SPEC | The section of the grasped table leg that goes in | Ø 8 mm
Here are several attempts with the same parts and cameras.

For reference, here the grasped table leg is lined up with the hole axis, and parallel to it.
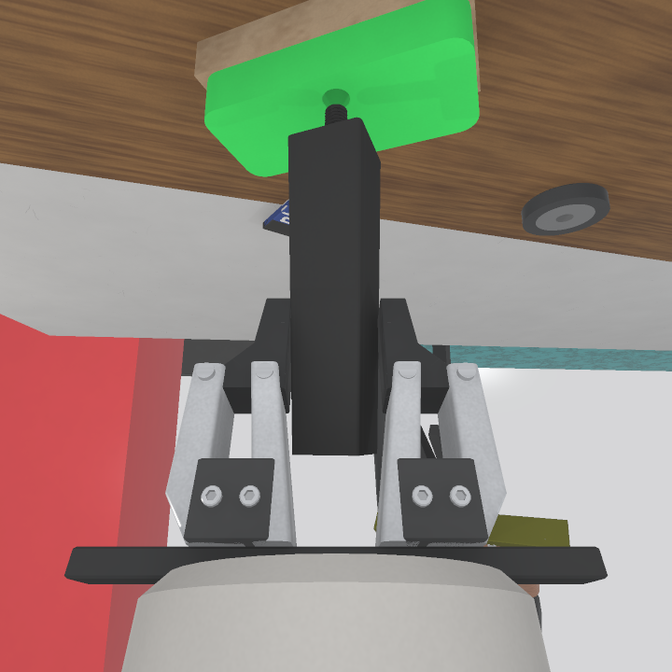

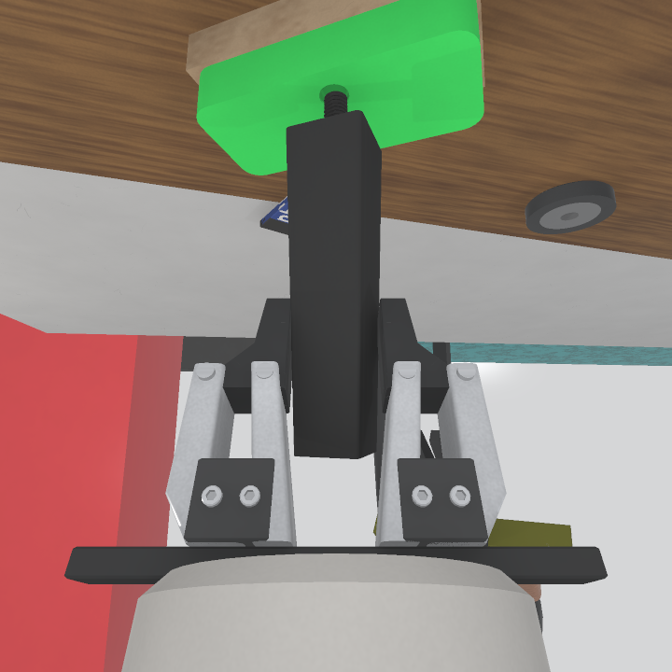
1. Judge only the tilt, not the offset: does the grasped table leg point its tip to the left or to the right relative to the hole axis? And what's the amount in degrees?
0 degrees
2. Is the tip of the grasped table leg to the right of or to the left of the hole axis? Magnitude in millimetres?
1 mm right
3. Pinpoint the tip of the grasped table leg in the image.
[335, 98]
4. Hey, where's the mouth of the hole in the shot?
[334, 96]
